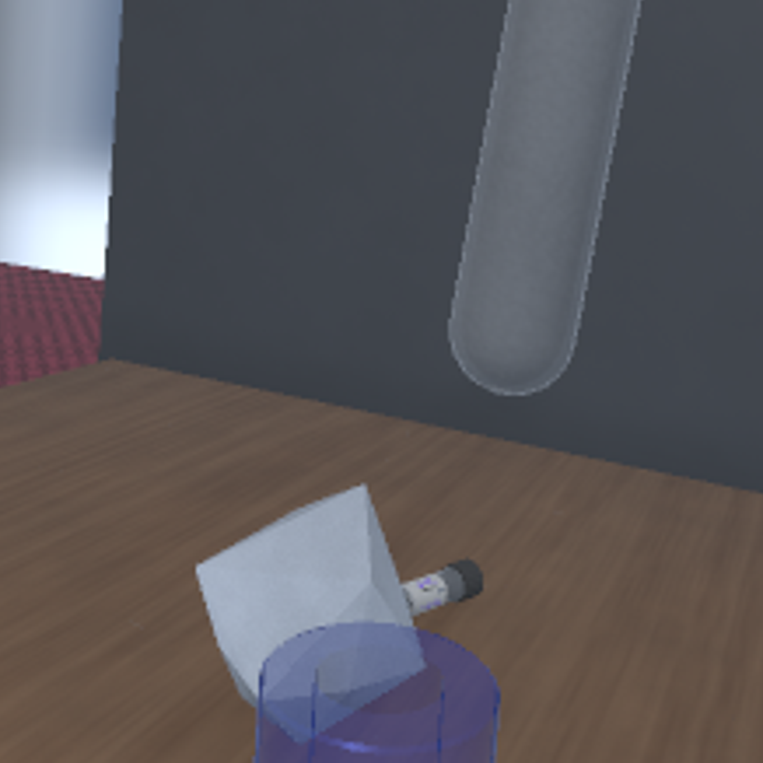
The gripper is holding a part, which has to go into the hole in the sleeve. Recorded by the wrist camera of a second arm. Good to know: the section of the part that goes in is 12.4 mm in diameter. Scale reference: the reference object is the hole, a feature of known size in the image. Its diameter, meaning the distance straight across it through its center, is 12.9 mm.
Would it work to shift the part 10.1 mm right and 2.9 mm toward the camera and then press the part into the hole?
No. That move goes the wrong way. Tilt the part's back end 6° left, pivoting on its tip. Shift the part 10.1 mm left and 2.9 mm toward the camera. Then guide it straight in.
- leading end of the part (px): (500, 391)
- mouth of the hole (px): (379, 677)
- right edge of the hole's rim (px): (444, 684)
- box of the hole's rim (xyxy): [314, 644, 444, 714]
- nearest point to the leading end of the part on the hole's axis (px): (397, 389)
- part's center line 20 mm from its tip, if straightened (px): (514, 190)
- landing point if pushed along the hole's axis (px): (481, 673)
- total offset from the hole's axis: 10.5 mm
